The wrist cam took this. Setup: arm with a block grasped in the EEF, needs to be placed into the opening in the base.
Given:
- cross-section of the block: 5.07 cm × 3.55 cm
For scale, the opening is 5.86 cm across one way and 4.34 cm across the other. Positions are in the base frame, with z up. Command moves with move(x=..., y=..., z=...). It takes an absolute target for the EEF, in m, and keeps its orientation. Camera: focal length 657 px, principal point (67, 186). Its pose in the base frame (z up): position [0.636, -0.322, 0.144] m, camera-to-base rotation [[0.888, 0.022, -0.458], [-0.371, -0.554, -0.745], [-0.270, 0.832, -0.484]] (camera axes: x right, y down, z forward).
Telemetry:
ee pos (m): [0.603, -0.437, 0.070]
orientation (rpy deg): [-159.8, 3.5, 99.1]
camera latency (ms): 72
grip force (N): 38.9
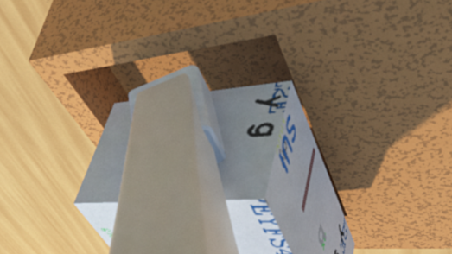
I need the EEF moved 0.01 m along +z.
move(x=0.603, y=-0.437, z=0.080)
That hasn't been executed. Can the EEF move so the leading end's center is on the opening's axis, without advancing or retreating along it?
move(x=0.597, y=-0.435, z=0.070)
